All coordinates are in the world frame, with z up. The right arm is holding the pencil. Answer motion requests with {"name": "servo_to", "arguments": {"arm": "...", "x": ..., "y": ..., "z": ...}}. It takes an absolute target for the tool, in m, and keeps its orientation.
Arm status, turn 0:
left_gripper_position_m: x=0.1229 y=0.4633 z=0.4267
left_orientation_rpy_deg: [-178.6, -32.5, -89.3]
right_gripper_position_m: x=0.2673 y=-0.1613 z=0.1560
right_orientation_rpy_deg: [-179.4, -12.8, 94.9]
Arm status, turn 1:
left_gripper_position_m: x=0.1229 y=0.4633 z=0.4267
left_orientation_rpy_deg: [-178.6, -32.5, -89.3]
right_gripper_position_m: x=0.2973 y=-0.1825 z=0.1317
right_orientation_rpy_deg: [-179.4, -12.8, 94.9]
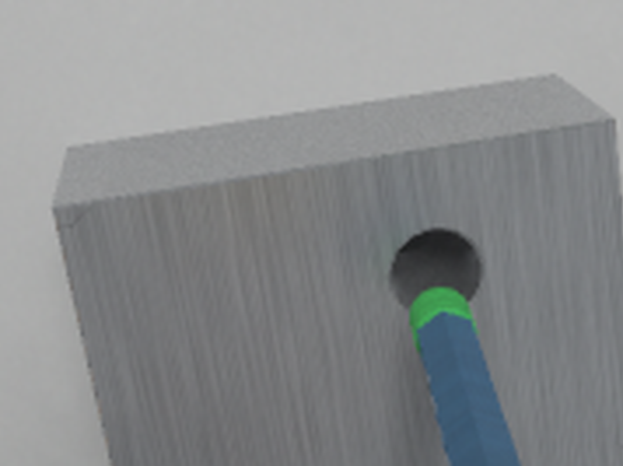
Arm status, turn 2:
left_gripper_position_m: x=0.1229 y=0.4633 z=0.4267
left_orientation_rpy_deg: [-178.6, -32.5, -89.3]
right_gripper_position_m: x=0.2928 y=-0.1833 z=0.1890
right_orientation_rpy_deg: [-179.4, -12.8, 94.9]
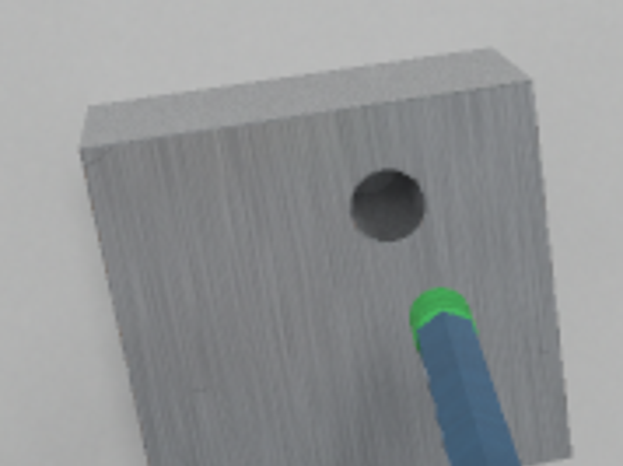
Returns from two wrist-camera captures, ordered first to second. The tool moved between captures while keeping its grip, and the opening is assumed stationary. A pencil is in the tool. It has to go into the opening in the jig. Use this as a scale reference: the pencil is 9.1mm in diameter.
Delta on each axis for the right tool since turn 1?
x=-0.0045 y=-0.0008 z=0.0573

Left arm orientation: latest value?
[-178.6, -32.5, -89.3]
